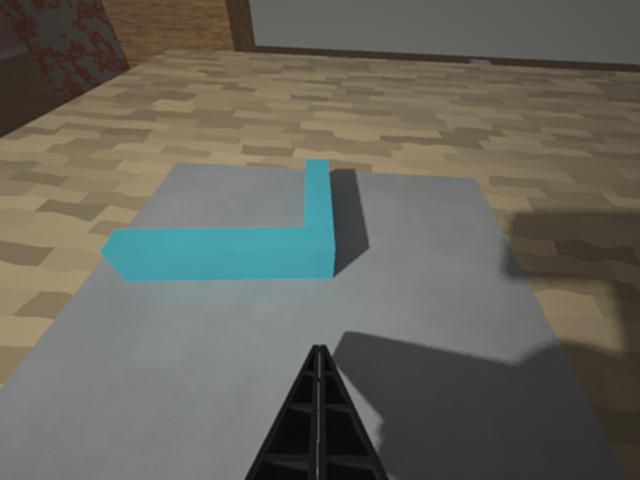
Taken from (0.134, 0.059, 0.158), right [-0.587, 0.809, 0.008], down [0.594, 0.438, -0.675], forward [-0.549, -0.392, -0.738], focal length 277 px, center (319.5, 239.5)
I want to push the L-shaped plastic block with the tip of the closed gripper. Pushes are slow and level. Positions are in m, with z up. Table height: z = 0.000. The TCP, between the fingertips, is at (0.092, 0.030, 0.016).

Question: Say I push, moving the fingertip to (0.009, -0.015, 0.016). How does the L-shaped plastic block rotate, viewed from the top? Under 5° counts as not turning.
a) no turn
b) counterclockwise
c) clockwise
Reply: b

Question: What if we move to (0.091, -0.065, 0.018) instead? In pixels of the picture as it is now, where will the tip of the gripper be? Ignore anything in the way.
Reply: (198, 262)
